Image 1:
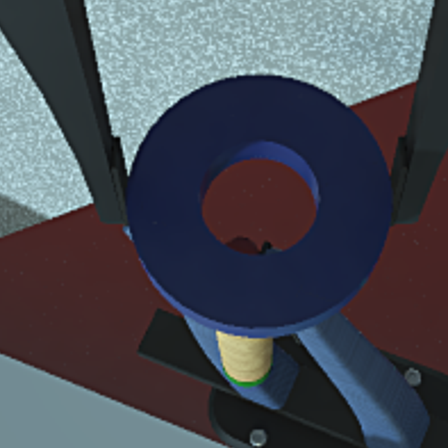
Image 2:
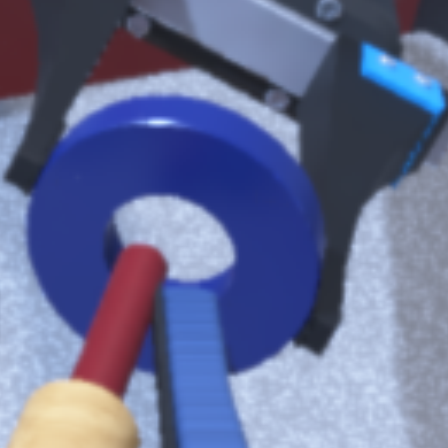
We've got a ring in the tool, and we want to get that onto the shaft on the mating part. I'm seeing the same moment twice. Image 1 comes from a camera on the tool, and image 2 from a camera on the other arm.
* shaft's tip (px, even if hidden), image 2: (144, 262)
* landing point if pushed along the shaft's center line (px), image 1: (259, 230)

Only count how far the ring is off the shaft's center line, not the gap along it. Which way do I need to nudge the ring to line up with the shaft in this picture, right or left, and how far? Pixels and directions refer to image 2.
Left, 2.5 mm

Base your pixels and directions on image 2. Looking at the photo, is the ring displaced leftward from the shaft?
No
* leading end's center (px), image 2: (168, 255)
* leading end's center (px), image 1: (259, 212)

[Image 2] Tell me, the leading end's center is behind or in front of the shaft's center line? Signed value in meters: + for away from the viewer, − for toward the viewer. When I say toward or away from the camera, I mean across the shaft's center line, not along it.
+0.0045

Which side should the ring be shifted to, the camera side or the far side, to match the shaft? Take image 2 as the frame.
The camera side, 4.5 mm.
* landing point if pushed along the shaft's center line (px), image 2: (152, 298)
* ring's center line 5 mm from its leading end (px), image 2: (175, 234)
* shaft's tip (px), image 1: (239, 254)
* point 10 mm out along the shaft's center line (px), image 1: (238, 237)
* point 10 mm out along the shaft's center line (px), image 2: (160, 218)
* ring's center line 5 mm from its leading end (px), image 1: (259, 202)

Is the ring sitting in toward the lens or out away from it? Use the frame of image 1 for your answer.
out
